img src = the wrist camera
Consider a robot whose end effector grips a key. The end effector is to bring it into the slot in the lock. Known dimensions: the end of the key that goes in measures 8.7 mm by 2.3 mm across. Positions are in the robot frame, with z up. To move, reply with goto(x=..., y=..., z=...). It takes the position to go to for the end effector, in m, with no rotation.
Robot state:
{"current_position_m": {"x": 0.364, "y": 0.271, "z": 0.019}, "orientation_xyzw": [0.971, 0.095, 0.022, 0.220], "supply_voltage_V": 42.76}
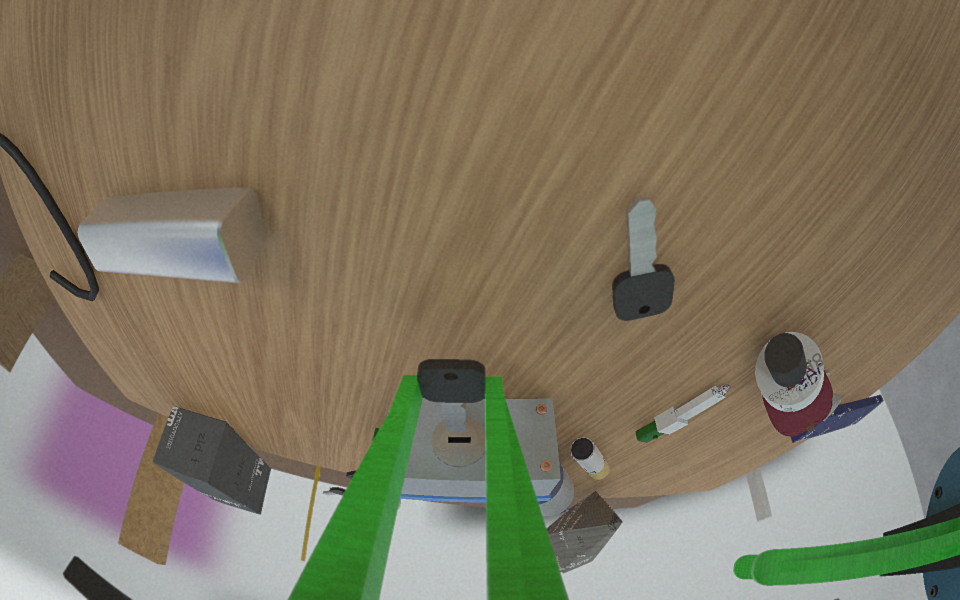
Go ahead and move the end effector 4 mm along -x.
goto(x=0.360, y=0.271, z=0.019)
